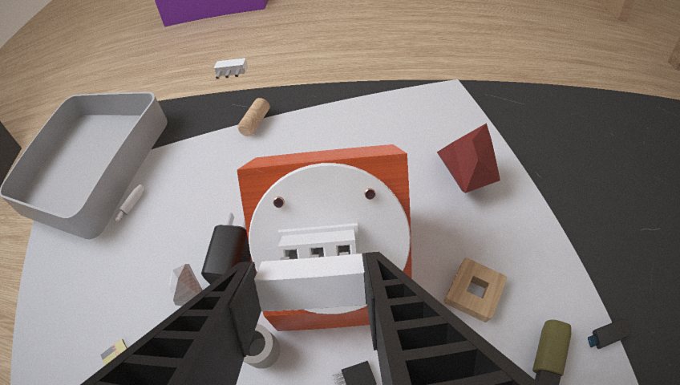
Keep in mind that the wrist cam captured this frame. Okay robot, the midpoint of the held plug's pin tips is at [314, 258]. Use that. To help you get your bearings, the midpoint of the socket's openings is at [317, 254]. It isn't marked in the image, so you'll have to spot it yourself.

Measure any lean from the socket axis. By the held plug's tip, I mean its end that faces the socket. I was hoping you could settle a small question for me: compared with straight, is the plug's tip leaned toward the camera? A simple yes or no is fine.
Yes
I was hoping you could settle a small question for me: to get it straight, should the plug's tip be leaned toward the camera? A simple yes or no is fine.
No
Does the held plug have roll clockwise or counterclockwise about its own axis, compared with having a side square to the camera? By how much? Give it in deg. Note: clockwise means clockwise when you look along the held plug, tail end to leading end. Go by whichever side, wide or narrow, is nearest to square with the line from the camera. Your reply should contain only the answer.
13° counterclockwise
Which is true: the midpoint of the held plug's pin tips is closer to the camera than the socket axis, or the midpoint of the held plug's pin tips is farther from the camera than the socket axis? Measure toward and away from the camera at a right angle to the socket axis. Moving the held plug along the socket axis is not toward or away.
Closer
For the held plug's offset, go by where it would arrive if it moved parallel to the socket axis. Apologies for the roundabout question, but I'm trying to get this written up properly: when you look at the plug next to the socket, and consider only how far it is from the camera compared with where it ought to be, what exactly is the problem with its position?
It's too close to the camera
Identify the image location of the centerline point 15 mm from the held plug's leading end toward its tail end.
[312, 276]
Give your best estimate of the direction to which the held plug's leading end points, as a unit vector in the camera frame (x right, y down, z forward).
[-0.01, -0.26, 0.97]
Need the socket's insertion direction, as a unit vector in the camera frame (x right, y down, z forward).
[-0.01, -0.24, 0.97]
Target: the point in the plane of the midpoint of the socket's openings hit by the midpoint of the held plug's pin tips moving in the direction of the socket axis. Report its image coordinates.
[316, 244]
